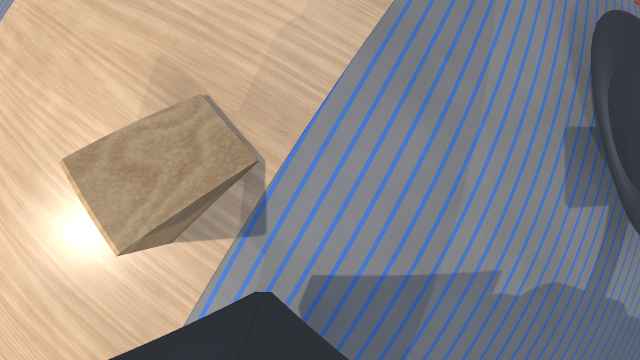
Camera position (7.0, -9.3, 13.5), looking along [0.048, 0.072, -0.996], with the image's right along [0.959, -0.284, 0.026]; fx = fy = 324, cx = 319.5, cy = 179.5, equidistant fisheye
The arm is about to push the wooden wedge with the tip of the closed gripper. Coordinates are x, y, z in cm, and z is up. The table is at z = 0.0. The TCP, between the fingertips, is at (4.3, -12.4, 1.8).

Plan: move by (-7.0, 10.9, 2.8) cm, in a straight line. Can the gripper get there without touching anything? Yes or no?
No
